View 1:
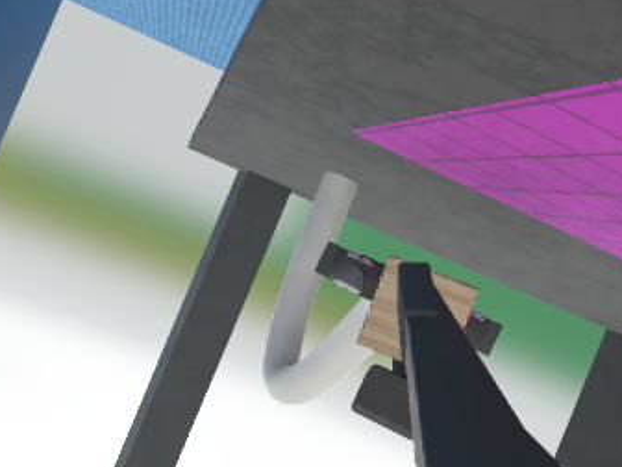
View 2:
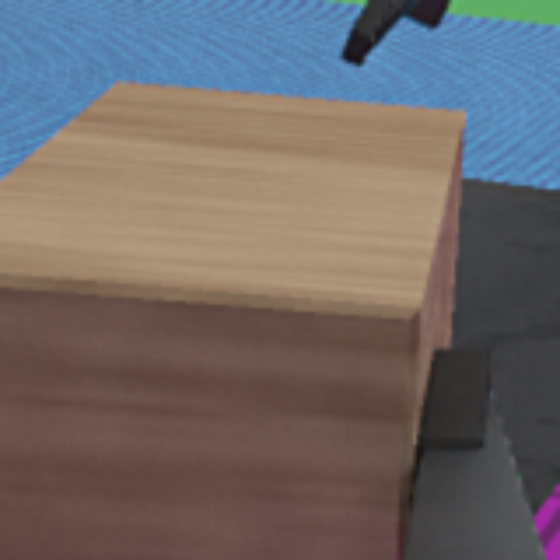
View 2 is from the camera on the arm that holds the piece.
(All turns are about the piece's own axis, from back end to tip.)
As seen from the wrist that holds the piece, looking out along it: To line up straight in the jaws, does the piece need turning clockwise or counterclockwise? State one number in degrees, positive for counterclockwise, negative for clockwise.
5.0
